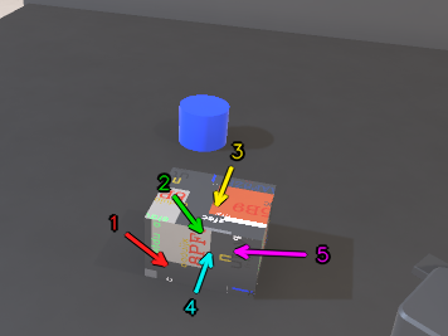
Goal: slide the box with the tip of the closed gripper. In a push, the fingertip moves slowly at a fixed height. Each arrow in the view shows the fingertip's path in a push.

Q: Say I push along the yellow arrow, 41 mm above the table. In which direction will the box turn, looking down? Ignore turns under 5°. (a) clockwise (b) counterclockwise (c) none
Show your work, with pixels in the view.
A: The push goes from (231, 168) to (217, 203).
In the view, it goes mostly down.
The center of mass is at (211, 229). Projected to the push's height, it's at (212, 220).
The push's line passes through the center of mass.
Pushing down, through the center of mass, slides it with almost no turn.
Answer: c
